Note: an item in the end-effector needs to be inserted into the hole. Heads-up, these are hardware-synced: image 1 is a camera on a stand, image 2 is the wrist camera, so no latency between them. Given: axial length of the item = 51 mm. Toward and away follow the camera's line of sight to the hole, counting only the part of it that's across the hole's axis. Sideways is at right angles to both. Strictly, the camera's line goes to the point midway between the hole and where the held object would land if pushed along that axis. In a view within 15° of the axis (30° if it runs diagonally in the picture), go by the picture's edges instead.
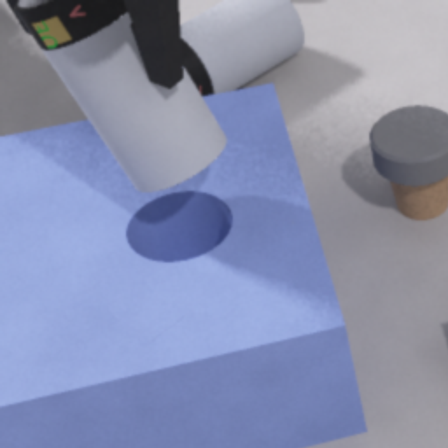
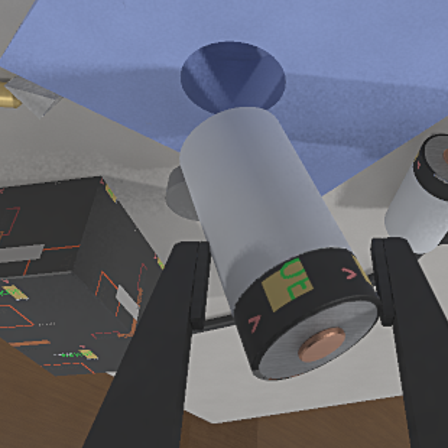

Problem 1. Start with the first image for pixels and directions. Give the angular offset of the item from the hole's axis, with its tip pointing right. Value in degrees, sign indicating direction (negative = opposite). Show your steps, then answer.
Tip at [181, 163]
30 mm back along its center line: [113, 57]
If it were straight, that would be at [150, 62]
The difference has a component of 33.8 px left
At about 4.37 px/mm, that's 33.8 / 4.37 = 7.7 mm
Its back end leans asin(7.7 / 30) = 15° that way, so its tip points right
Final answer: 15

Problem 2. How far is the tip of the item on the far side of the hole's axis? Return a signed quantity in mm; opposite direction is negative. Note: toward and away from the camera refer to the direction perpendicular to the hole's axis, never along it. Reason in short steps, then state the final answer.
The first image: tip at [181, 163], hole at [179, 225]
The second image: tip at [231, 146], hole at [233, 81]
Let g be the gap along the axis, d the offset away from the first image's camera, and s the offset to the right in the first image
s ≈ 5.2 mm
In the first image it looks 14.8 mm out along the axis: 0.77 g + 0.64 d - 0.01 s = 14.8
In the second image it looks 1.1 mm across the axis (right is positive): 0.88 d - 0.48 s = 1.1
Solving: g = 15.9 mm, d = 4.1 mm
Final answer: 4.1

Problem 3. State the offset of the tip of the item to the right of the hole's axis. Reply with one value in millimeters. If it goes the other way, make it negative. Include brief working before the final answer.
Tip at [181, 163], hole at [179, 225]
Gap along the axis ≈ 15.9 mm
Pushed straight in, it lands at [196, 210]
Its miss has a component of 20.3 px right
Scale that way ≈ 3.94 px/mm
Offset = 20.3 / 3.94 = 5.2 mm
Final answer: 5.2

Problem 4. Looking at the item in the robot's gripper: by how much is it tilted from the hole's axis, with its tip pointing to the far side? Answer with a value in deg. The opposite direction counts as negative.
-18
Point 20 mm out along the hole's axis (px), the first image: [159, 165]
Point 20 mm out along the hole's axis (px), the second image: [227, 141]
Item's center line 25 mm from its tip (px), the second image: [268, 228]
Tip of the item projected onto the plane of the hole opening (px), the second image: [235, 99]
